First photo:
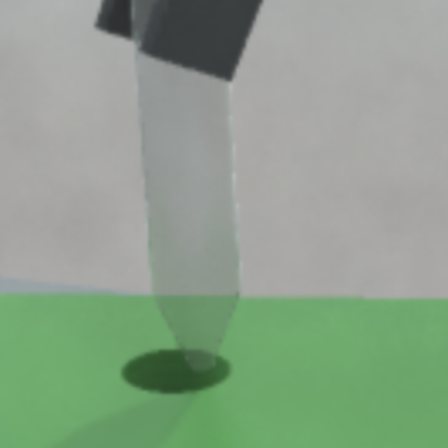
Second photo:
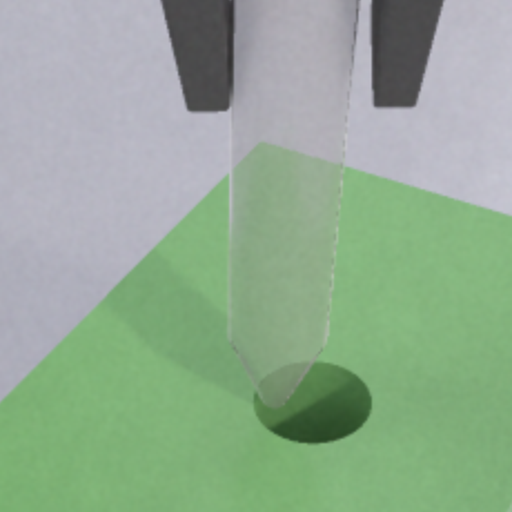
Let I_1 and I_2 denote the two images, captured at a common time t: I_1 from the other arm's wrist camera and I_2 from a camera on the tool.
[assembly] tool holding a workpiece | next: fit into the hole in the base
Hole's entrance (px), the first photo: [176, 370]
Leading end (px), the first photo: [201, 367]
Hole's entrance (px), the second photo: [312, 401]
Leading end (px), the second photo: [274, 400]
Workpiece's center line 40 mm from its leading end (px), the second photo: [289, 106]
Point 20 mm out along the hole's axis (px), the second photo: [317, 275]
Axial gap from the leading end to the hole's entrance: 0.0021 m
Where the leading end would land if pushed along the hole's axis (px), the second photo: [274, 411]
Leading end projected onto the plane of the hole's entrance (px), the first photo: [202, 381]
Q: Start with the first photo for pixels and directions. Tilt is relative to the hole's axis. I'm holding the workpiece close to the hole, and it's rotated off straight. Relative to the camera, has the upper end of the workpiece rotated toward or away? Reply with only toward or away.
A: away
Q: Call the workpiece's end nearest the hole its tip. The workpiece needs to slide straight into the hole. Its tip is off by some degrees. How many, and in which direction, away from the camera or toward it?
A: 2 degrees, toward the camera.
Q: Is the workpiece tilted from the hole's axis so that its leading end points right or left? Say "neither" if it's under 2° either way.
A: neither
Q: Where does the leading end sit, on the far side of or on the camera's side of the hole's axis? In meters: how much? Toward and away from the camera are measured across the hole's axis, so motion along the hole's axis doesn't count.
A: Camera's side, 0.0040 m
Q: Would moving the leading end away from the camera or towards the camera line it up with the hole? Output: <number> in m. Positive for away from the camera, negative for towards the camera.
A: 0.0040
